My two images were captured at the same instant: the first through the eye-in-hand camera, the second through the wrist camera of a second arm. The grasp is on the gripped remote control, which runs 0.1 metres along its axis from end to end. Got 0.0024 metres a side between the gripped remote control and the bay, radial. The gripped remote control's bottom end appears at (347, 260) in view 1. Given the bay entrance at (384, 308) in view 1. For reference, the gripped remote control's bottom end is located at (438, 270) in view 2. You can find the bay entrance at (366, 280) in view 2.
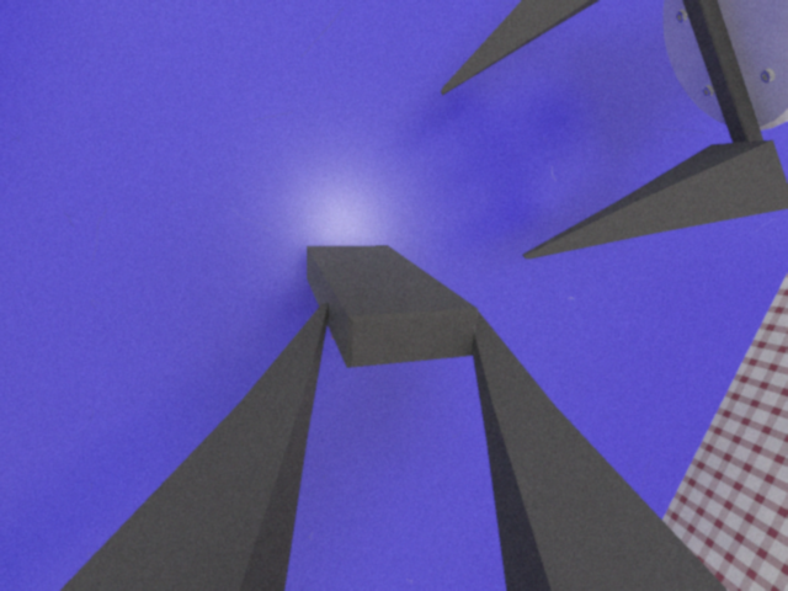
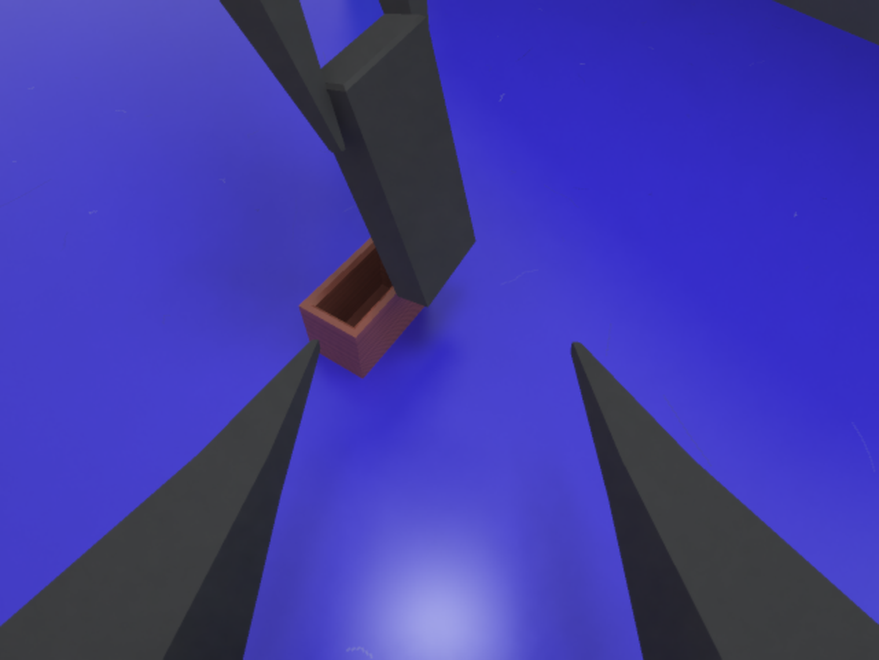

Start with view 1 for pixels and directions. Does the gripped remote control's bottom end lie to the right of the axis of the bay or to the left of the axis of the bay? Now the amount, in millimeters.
left, 20.2 mm
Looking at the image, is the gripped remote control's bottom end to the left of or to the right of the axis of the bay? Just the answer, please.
left
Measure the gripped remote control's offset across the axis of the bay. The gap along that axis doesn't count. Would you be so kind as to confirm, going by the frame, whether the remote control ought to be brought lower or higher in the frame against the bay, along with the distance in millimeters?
Lower, 26.3 mm
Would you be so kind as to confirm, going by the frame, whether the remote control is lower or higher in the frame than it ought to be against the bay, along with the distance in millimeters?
Higher, 26.3 mm
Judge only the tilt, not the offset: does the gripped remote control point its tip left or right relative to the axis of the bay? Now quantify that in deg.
left, 8 degrees
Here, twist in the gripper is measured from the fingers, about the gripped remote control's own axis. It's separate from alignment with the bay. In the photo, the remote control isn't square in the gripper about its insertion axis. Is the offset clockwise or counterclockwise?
Clockwise
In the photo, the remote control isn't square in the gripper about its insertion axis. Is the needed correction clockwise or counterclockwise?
Counterclockwise
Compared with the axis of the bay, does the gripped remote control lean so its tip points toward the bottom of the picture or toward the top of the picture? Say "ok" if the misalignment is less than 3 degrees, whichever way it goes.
up
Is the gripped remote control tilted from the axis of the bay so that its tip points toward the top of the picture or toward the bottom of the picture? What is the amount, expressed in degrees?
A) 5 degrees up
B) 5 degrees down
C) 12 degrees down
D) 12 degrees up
D
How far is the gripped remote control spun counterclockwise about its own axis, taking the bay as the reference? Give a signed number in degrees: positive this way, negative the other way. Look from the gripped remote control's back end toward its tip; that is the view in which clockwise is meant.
0
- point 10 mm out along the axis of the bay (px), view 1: (387, 311)
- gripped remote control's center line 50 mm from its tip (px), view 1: (372, 290)
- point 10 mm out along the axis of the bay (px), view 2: (364, 265)
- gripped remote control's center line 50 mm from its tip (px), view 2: (409, 181)
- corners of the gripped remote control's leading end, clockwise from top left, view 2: (447, 237), (472, 244), (427, 306), (401, 296)
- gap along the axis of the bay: 4.5 mm
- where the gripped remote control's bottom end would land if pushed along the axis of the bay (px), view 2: (437, 276)
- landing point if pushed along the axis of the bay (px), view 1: (346, 260)
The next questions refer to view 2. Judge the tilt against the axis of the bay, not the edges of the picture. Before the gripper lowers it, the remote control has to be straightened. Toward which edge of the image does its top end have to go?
Right
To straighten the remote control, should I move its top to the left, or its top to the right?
Top to the right
